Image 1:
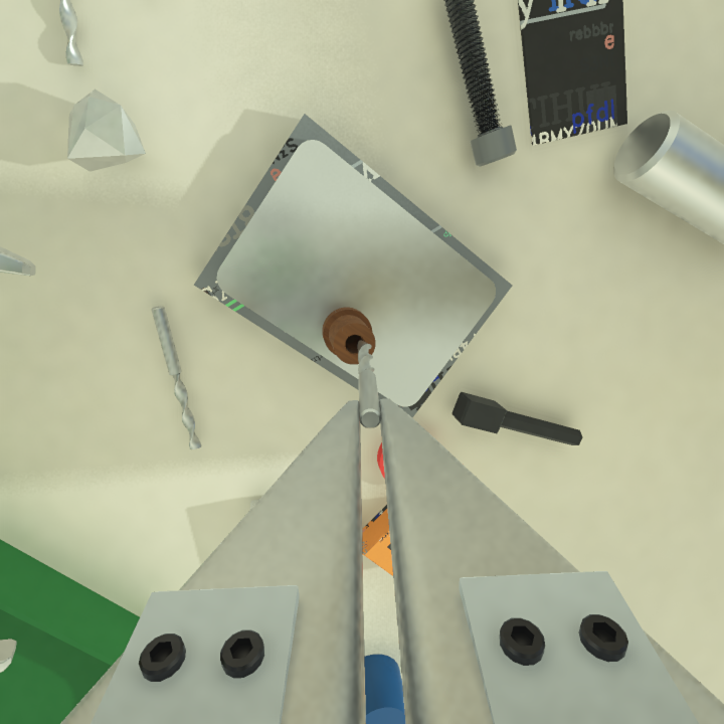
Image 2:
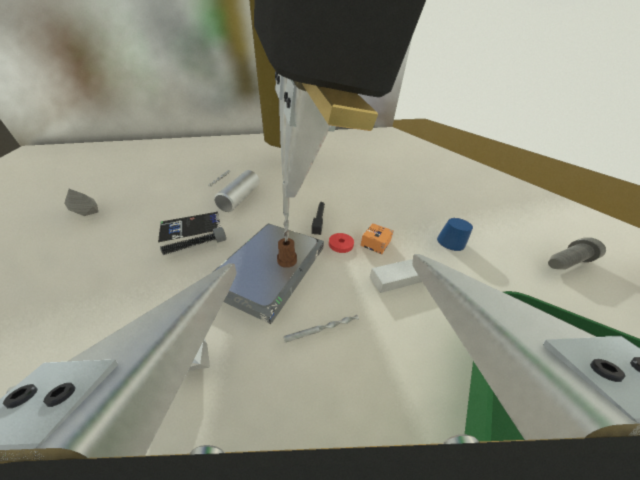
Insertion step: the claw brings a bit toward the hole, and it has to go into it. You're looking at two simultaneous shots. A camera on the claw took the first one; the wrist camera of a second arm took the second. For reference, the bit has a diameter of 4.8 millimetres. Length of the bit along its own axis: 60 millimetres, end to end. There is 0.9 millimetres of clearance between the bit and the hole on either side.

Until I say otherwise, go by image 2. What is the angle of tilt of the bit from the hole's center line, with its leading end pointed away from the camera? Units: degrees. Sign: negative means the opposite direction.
9
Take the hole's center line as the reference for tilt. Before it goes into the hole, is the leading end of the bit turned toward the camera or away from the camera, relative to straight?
away
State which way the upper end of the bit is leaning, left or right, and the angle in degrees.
Right, 2 degrees
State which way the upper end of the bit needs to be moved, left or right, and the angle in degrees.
Left, 2 degrees
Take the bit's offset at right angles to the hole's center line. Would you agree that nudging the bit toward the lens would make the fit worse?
No
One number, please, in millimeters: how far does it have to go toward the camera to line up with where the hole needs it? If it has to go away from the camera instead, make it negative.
+3.3 mm
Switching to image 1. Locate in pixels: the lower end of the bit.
(364, 344)
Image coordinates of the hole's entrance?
(354, 344)
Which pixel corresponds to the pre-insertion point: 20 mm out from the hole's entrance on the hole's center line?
(364, 359)
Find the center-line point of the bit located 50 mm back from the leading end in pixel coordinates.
(369, 401)
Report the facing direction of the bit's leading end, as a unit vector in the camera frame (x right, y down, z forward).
[-0.02, -0.31, 0.95]
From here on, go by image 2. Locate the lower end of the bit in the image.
(286, 240)
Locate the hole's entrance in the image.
(286, 243)
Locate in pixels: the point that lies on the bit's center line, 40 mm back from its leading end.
(286, 204)
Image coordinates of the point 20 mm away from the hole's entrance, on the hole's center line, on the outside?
(285, 224)
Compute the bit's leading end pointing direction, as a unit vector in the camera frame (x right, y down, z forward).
[-0.11, 0.68, 0.73]
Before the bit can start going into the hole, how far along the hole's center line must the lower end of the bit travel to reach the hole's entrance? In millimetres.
0.4 mm
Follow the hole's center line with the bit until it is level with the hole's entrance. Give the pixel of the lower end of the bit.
(286, 240)
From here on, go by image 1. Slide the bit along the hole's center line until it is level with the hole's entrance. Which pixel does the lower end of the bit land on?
(364, 344)
